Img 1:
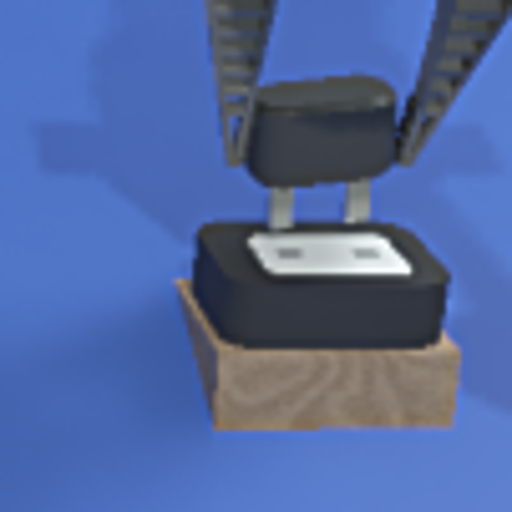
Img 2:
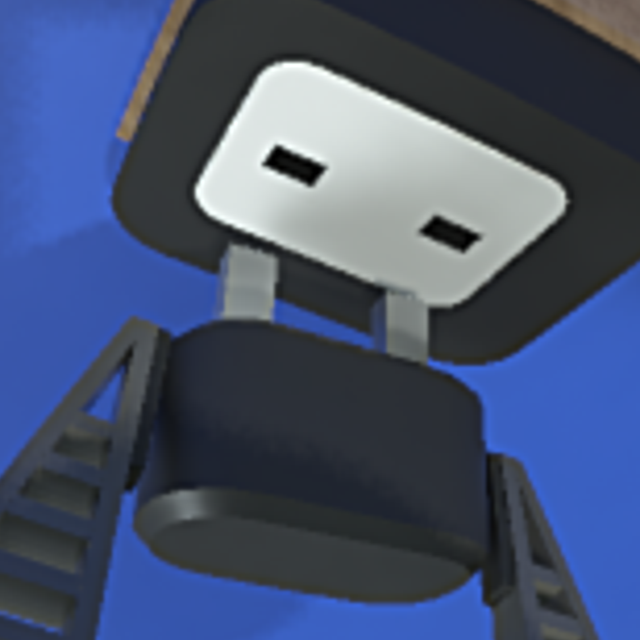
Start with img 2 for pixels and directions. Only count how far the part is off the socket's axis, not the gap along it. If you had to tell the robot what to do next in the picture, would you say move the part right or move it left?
I'd say move it right.

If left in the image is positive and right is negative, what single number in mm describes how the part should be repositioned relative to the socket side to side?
-4.0 mm

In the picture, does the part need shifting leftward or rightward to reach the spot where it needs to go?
It needs shifting rightward.

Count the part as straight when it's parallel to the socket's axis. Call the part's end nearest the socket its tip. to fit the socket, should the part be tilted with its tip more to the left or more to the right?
right

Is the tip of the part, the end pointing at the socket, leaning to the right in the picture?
No

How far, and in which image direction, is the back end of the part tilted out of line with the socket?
7° to the right

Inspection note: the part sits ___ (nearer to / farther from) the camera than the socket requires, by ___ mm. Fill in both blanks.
Farther from, 12.2 mm

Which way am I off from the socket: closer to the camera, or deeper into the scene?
Deeper into the scene.
